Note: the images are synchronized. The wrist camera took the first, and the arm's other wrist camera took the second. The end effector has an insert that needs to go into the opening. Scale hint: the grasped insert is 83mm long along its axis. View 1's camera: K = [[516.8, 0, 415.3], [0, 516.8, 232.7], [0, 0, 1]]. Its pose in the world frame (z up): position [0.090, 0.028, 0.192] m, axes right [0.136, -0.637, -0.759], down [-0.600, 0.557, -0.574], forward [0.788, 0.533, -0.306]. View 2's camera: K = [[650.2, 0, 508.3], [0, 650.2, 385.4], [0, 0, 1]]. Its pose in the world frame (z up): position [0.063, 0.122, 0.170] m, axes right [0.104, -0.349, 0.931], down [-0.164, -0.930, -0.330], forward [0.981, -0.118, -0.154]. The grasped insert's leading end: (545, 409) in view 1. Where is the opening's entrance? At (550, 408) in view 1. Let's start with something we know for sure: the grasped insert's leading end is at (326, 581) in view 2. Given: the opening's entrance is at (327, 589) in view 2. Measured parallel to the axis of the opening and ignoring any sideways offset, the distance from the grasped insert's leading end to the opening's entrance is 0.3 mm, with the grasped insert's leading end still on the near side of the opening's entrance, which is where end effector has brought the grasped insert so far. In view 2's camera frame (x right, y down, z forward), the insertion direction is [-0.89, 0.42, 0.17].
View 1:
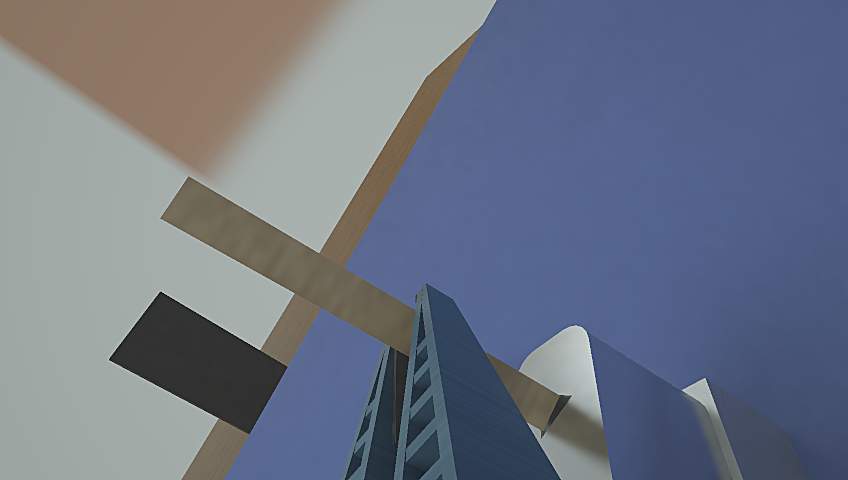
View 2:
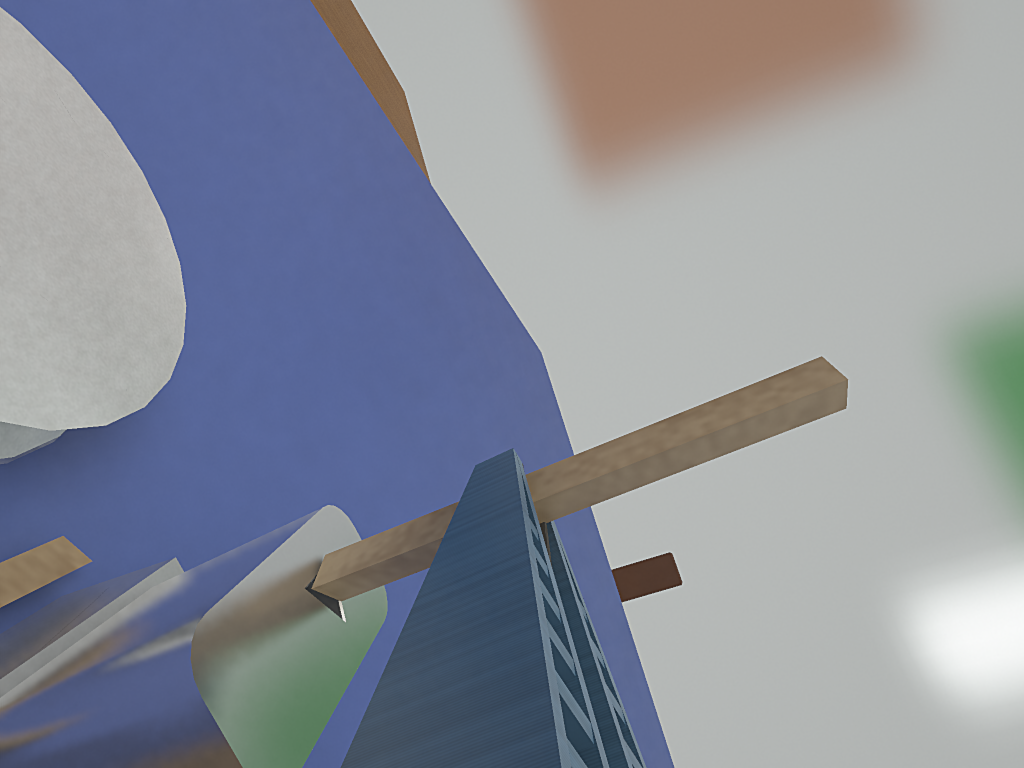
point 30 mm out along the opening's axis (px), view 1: (434, 343)
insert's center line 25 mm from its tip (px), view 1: (452, 356)
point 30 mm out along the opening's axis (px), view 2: (491, 516)
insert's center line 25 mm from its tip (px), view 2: (463, 528)
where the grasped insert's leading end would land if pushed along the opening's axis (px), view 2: (324, 582)
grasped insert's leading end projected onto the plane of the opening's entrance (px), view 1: (546, 410)
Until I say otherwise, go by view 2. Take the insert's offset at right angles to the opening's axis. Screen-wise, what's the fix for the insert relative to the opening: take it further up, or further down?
Take it further down on the screen.
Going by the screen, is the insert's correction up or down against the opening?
The correction is down on the screen.
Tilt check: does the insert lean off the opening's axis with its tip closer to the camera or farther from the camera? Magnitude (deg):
0.9 degrees farther
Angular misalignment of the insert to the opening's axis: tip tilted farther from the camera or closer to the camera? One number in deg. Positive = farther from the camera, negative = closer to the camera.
0.9
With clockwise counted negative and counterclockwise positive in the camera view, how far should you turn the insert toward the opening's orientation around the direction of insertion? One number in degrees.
-16.2°
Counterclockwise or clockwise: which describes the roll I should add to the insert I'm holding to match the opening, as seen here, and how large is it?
Clockwise, 16.2°.
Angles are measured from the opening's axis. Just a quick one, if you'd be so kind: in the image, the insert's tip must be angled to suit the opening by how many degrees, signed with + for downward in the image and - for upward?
+2.4°
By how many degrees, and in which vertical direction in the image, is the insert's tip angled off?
2.4° up
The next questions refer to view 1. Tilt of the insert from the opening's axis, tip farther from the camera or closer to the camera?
farther
